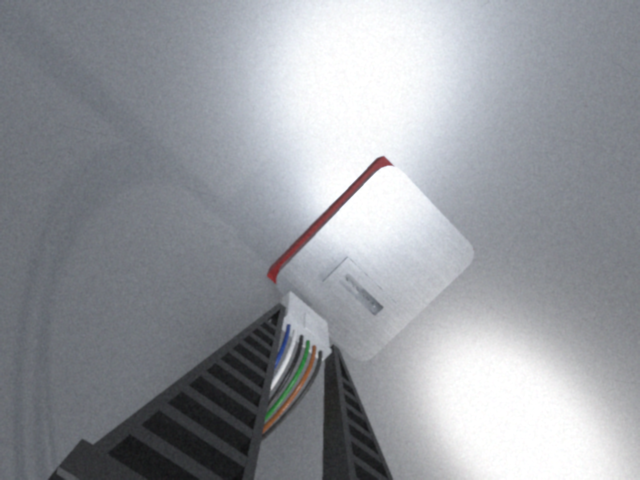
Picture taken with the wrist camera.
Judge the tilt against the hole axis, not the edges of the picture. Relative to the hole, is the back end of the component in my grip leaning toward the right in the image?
No

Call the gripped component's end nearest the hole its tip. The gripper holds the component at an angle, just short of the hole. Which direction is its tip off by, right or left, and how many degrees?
Right, 3 degrees

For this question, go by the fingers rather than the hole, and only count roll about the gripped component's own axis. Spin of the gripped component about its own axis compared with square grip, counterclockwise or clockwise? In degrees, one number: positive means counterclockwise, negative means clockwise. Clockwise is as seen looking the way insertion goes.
-6

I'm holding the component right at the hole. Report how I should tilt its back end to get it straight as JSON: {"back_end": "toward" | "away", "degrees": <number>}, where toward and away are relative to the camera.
{"back_end": "toward", "degrees": 11}

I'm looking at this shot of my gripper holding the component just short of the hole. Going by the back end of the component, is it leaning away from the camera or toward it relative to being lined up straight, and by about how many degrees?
Away from the camera, 11°
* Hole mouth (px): [361, 294]
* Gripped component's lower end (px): [305, 310]
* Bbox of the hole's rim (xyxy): [338, 272, 384, 316]
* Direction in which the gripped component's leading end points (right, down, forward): [-0.04, -0.35, 0.94]
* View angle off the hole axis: 21°
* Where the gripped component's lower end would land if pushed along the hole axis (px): [305, 306]
